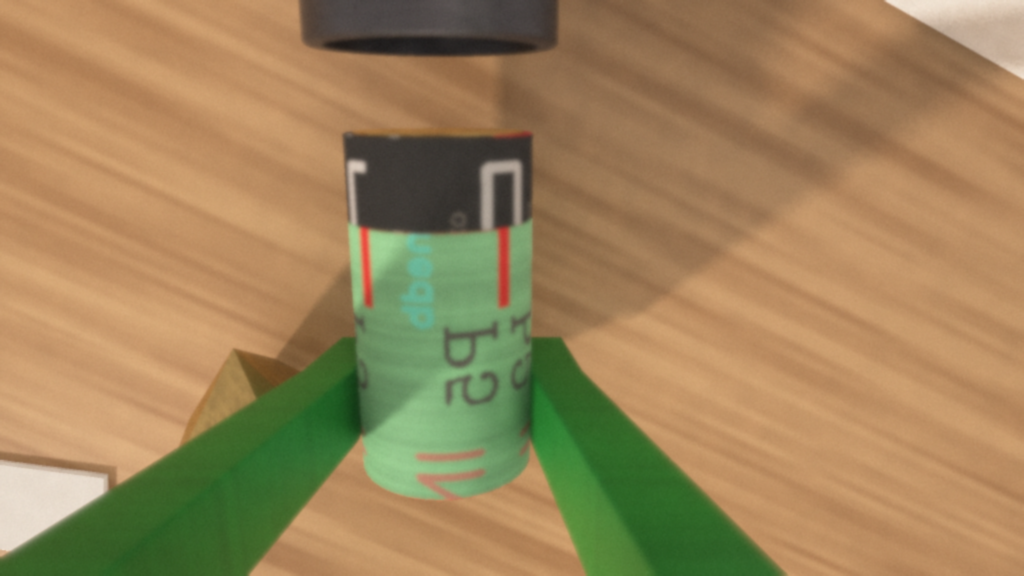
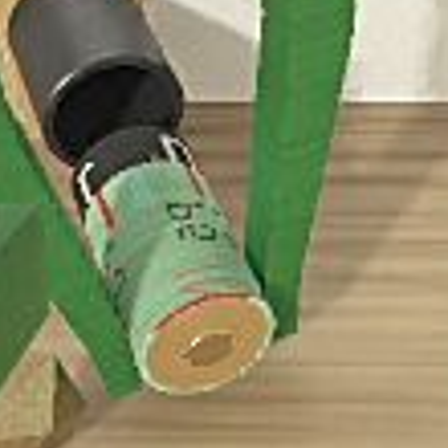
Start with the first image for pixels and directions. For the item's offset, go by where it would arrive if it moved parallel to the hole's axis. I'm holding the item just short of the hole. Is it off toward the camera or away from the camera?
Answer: It's off away from the camera.
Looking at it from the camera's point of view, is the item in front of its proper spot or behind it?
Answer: behind
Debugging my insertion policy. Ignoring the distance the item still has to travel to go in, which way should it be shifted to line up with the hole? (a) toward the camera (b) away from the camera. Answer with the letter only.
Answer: a
